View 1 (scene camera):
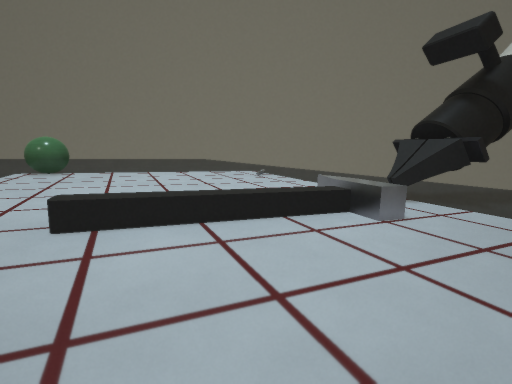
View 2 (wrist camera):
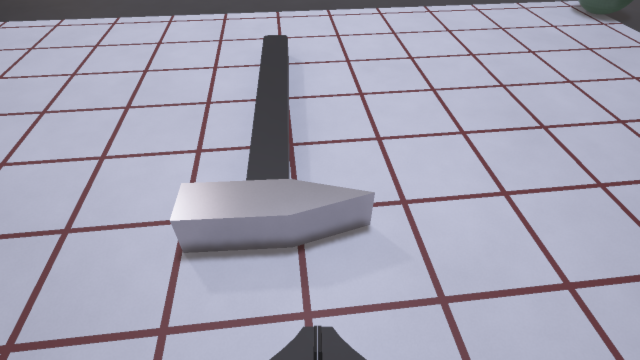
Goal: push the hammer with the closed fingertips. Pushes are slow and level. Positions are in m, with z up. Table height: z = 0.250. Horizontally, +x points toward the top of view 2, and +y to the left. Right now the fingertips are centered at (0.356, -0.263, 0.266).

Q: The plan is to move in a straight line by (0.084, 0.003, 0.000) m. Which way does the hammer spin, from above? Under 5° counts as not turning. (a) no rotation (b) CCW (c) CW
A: b

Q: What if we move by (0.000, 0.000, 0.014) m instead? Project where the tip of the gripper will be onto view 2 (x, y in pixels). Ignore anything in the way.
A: (317, 325)

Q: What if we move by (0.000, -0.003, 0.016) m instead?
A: (327, 321)
